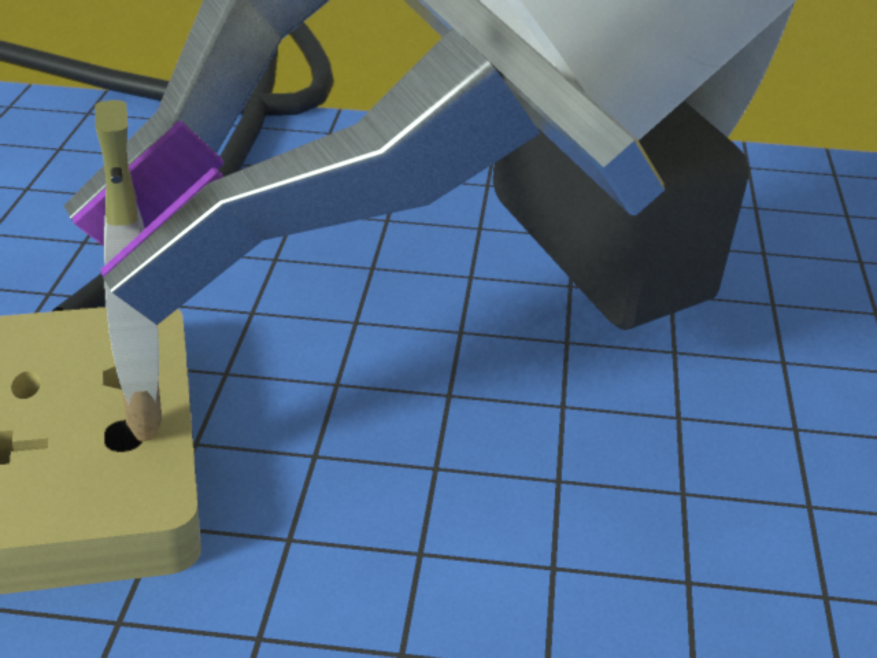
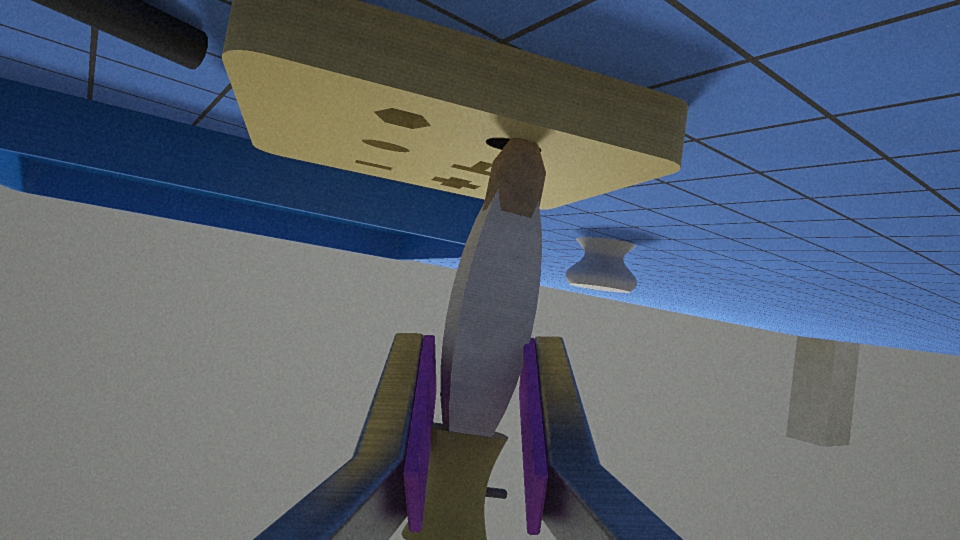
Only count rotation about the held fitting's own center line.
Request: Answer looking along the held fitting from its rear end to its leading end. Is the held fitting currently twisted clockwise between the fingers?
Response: yes
